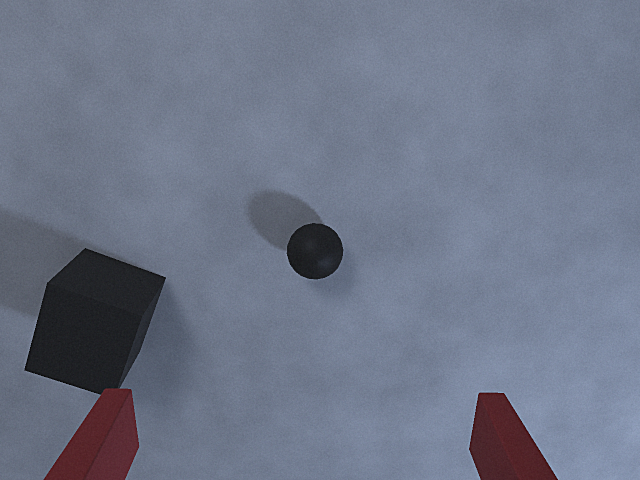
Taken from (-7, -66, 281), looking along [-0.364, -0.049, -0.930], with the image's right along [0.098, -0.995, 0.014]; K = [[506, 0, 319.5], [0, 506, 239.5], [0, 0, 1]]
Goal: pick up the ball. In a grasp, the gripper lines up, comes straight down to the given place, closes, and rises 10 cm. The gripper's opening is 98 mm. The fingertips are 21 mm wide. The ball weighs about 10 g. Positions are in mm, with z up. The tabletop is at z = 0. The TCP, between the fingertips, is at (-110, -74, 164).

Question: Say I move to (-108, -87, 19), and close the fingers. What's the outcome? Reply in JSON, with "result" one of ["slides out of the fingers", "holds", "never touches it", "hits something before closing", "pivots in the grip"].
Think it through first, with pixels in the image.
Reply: Open fingertips: (244, 235) and (420, 238)
Their height above the table: 19 mm
Way in: clear.
The fingers overlap it by 13 mm from their tips.
Width at the pads: 30 mm
Once gripped, the pads press on it about 10° from head-on.
Weight: about 10 g
Center of mass: (315, 251), 7 mm horizontally from the middle of where it's gripped
The pads can hold that.
Answer: {"result": "holds"}

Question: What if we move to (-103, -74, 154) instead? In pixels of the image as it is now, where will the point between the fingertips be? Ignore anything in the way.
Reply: (308, 382)

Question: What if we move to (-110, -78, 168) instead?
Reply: (319, 432)

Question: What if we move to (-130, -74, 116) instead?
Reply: (302, 377)

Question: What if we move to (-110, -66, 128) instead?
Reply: (284, 349)
